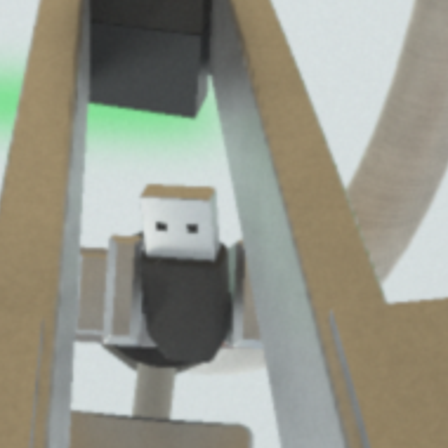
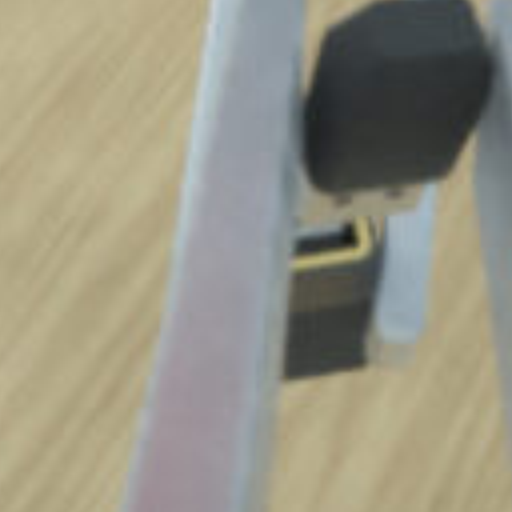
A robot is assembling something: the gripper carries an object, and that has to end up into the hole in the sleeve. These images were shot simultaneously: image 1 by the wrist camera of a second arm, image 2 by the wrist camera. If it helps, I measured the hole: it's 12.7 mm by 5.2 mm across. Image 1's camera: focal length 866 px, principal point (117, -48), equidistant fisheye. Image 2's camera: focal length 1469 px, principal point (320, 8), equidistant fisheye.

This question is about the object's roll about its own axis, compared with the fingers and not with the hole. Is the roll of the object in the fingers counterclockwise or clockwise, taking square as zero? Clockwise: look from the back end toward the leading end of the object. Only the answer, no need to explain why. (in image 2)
Counterclockwise
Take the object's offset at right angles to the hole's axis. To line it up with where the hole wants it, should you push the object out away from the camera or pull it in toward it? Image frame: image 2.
Push out
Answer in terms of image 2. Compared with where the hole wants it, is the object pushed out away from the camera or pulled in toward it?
Pulled in
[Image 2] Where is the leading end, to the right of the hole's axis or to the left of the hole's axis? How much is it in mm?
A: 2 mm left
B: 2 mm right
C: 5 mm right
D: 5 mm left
C
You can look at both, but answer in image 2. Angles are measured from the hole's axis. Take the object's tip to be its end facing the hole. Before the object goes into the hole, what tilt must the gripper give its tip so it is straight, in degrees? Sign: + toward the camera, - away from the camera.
-2°
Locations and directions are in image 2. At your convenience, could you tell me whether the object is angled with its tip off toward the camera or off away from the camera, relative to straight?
Toward
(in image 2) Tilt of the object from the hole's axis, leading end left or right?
Left
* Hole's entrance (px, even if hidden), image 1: (148, 98)
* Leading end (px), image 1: (177, 191)
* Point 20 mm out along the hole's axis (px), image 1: (143, 209)
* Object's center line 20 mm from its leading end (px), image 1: (186, 289)
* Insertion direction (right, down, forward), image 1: [0.02, -0.96, -0.27]
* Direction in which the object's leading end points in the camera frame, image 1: [-0.11, -0.97, -0.23]
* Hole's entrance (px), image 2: (301, 236)
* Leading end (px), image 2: (353, 200)
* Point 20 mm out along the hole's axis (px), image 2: (301, 163)
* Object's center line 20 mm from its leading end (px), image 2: (390, 108)
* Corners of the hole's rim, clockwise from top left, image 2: (242, 224), (352, 206), (361, 248), (249, 267)
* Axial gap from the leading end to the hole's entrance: 18 mm
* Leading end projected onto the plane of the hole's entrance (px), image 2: (348, 262)
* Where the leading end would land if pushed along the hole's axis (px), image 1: (183, 92)
